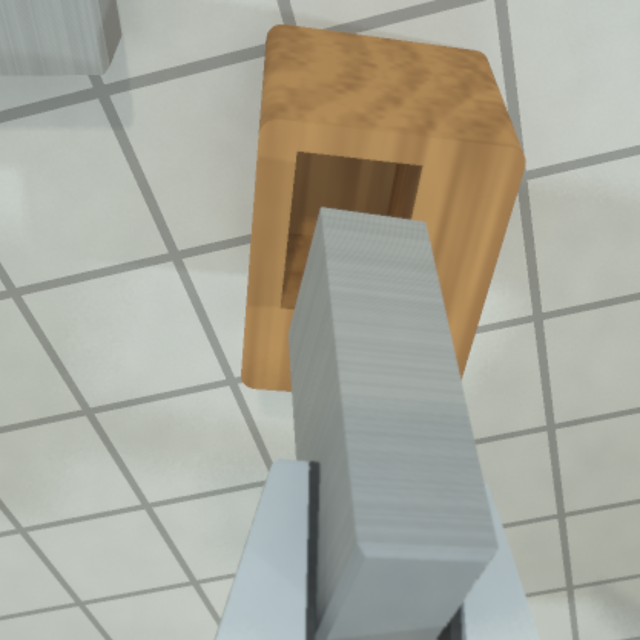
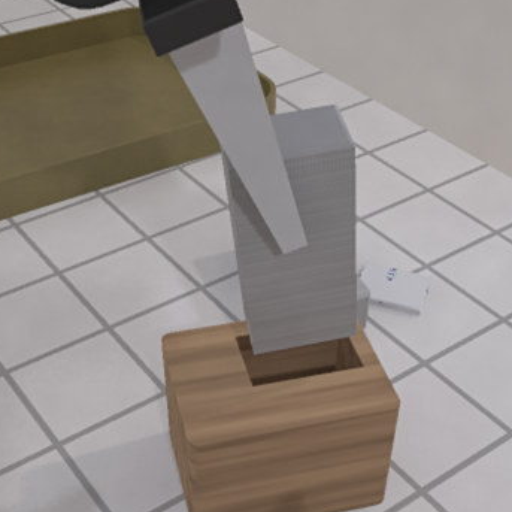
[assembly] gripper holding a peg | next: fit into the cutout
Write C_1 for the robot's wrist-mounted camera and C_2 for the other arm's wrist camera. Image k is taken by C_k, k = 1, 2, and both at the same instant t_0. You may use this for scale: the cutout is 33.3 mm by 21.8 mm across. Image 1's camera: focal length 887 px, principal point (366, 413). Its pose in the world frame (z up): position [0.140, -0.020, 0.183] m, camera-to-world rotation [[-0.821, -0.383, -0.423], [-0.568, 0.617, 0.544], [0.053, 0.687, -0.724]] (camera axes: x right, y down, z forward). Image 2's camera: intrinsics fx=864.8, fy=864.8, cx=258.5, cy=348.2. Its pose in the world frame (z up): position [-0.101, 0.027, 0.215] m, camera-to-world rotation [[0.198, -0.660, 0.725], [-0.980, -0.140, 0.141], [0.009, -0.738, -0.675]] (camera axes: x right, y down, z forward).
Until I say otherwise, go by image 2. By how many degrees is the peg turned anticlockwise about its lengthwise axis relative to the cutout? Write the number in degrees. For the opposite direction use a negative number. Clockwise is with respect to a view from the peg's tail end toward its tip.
-5
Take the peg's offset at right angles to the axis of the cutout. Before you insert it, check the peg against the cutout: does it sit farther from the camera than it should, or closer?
Closer
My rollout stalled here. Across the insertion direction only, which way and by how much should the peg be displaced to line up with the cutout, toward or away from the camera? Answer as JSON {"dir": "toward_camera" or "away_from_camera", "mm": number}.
{"dir": "away_from_camera", "mm": 1}
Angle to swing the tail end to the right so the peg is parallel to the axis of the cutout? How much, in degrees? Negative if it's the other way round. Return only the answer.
5
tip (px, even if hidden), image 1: (352, 276)
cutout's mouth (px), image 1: (347, 241)
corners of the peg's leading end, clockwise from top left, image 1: (325, 209), (415, 222), (375, 334), (295, 325)
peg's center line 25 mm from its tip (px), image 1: (366, 382)
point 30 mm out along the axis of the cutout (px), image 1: (354, 343)
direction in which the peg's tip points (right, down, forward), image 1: [-0.10, -0.77, 0.63]
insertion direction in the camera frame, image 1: [-0.05, -0.69, 0.72]
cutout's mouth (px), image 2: (298, 351)
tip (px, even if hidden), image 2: (299, 325)
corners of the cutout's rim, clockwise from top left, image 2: (234, 336), (340, 319), (364, 366), (252, 386)
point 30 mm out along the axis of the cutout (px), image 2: (302, 270)
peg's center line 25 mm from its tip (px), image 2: (294, 260)
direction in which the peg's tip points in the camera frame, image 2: [0.09, 0.67, 0.74]
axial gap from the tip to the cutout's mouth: 11 mm
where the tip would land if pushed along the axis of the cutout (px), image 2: (297, 353)
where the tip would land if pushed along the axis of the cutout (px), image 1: (350, 243)
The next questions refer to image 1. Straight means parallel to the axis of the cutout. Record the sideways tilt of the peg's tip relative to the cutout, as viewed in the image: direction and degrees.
Left, 2°
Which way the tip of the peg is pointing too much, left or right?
It points too much to the left.
